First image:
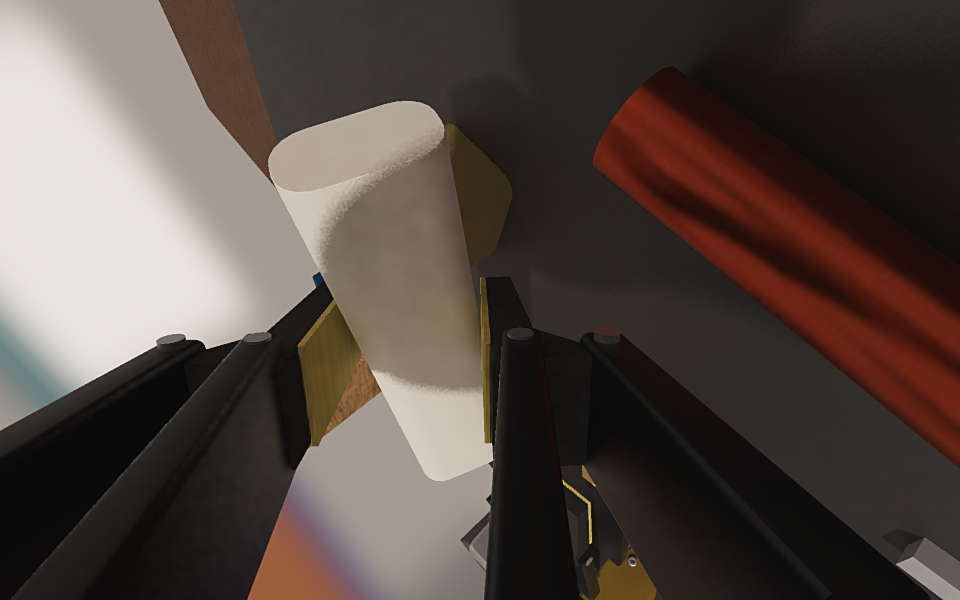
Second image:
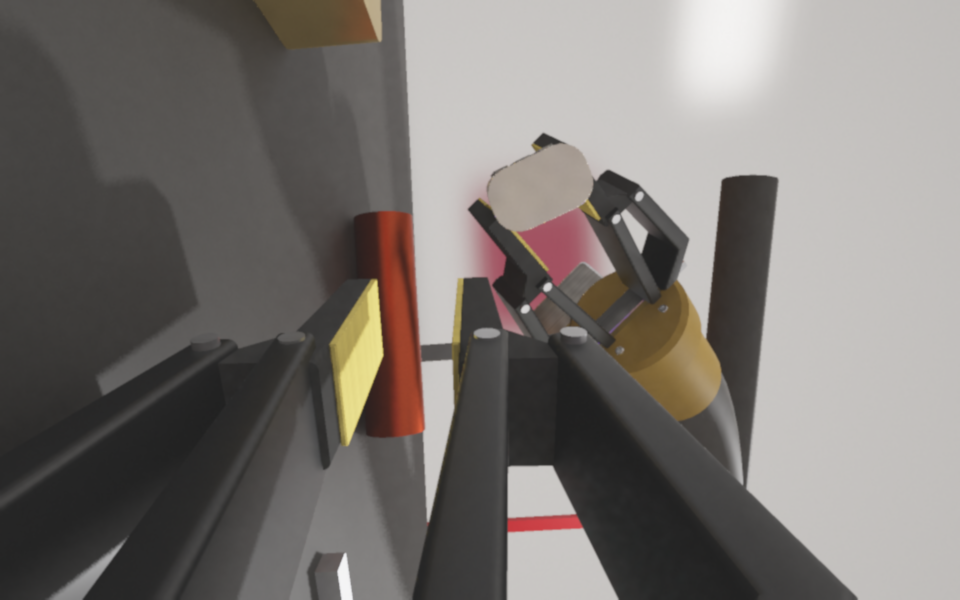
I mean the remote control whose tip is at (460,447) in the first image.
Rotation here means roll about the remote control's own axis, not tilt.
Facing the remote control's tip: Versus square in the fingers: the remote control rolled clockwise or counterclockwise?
clockwise
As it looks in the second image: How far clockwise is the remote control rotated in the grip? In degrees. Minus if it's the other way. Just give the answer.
20
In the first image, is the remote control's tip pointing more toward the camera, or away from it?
away
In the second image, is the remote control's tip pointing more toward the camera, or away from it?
toward
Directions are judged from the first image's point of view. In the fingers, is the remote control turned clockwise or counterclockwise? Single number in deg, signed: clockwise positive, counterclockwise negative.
-20
